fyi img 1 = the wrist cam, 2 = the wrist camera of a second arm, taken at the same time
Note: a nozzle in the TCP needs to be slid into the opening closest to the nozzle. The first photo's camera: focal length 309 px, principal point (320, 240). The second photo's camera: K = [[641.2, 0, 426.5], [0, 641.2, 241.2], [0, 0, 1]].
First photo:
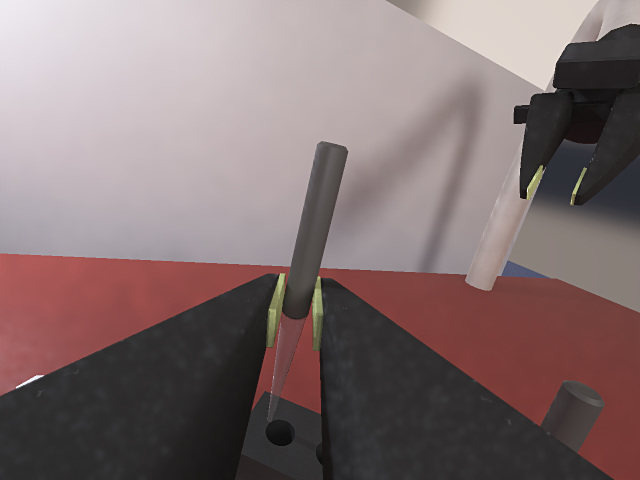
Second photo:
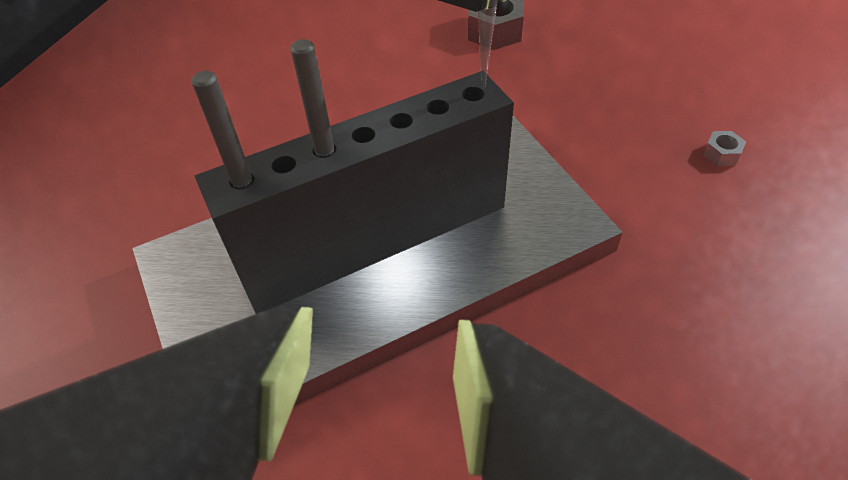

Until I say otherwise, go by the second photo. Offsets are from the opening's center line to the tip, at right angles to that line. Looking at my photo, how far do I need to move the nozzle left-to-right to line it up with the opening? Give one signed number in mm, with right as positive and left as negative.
-4.5 mm
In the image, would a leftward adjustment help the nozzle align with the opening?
Yes
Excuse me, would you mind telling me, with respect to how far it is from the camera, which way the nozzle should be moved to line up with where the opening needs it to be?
Nearer the camera
